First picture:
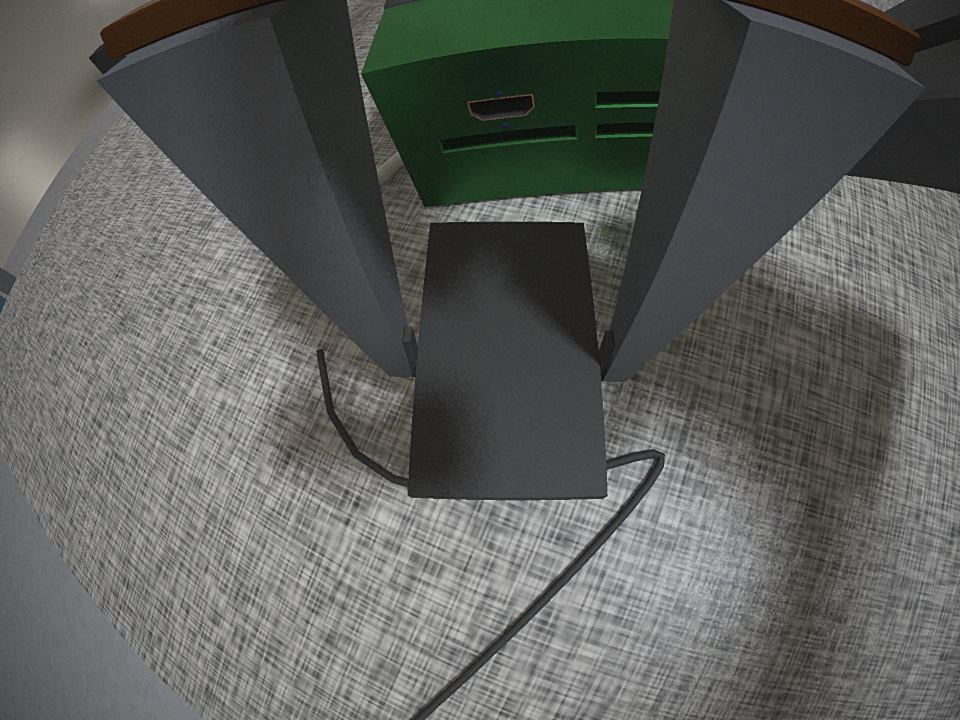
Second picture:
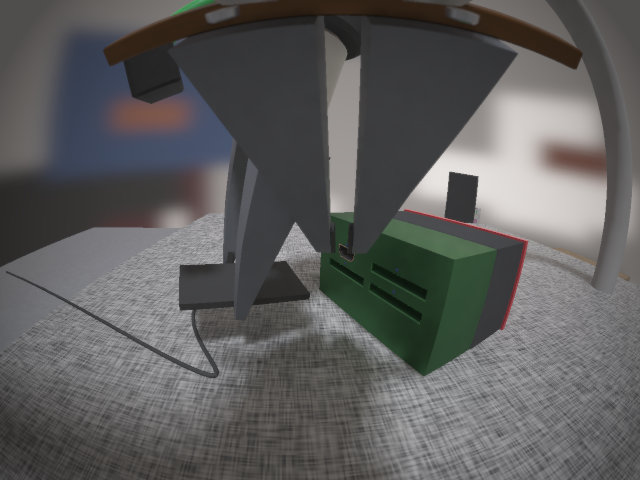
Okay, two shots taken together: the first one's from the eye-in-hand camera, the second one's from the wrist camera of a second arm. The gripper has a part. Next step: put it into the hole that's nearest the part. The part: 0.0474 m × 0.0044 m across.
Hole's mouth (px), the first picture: [508, 138]
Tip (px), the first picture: [506, 225]
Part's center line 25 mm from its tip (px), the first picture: [507, 293]
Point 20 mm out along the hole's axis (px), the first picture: [509, 177]
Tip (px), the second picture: [296, 278]
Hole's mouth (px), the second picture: [344, 271]
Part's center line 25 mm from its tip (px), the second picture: [262, 280]
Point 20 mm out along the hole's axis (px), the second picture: [321, 274]
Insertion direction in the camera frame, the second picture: [0.88, -0.07, 0.46]
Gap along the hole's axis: 39 mm
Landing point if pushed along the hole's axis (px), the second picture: [343, 271]
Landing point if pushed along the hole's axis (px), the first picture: [504, 140]
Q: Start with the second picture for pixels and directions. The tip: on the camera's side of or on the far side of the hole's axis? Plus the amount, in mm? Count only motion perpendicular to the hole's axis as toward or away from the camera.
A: 2 mm to the far side
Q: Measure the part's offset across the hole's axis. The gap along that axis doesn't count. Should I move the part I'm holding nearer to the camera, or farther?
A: I should move it nearer.
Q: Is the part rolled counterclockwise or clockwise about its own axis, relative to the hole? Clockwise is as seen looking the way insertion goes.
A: Clockwise
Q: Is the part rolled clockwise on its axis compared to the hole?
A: Yes
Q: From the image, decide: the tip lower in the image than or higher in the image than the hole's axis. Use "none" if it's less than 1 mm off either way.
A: none
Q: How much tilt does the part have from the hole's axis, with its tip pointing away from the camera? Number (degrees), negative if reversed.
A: 2
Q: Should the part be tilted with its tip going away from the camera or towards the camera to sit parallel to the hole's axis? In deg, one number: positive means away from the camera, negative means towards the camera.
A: -2
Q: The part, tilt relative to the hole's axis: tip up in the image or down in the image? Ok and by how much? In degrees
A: 3 degrees down
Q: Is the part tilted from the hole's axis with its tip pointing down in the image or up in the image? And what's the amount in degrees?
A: 3 degrees down
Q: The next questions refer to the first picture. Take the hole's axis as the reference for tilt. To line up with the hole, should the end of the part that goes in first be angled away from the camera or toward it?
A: toward
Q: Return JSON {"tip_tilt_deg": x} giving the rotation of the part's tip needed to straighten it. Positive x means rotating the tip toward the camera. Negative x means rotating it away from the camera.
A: {"tip_tilt_deg": 3}
